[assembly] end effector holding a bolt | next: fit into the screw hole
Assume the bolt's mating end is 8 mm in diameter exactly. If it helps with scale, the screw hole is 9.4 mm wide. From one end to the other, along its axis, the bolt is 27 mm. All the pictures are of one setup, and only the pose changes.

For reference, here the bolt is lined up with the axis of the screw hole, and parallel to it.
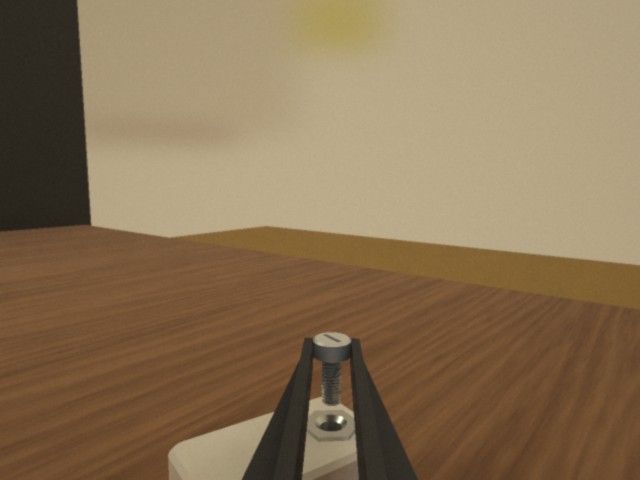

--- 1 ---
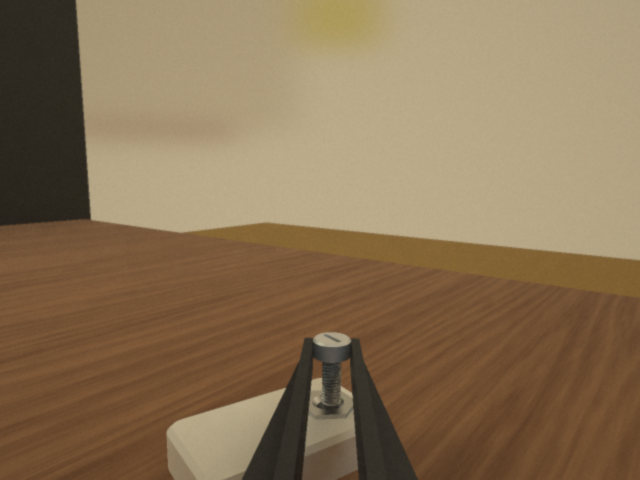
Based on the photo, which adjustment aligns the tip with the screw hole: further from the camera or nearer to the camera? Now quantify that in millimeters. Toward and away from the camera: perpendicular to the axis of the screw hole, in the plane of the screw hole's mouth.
3 mm further

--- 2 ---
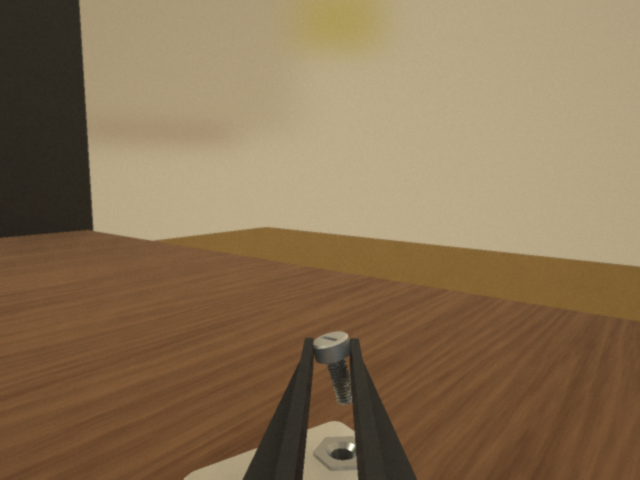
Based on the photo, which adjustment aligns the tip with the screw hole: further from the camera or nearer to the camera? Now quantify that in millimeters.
1 mm nearer
